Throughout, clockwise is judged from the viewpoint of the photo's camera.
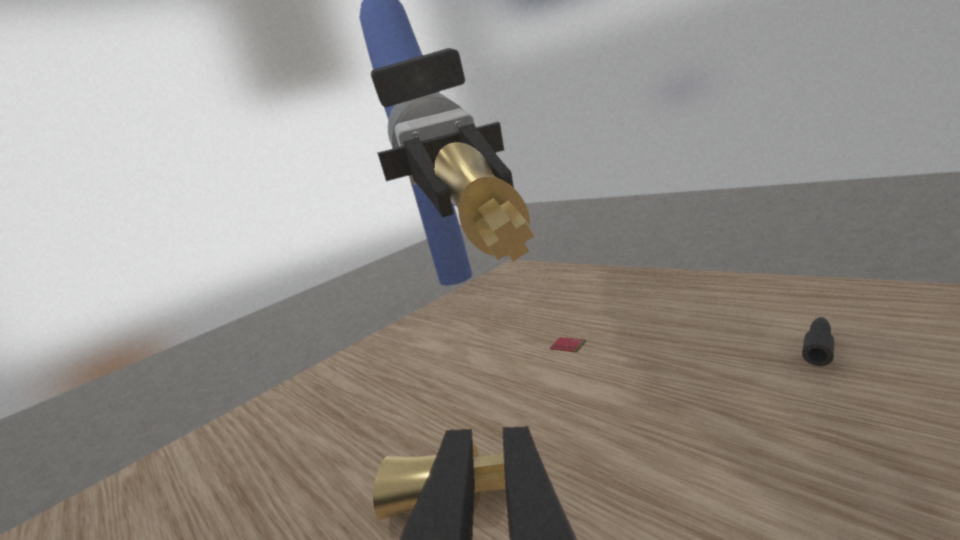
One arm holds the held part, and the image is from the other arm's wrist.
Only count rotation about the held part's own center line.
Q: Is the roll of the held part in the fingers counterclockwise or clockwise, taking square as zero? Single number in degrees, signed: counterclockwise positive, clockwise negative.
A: 20
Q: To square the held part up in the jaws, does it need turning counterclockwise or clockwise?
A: clockwise
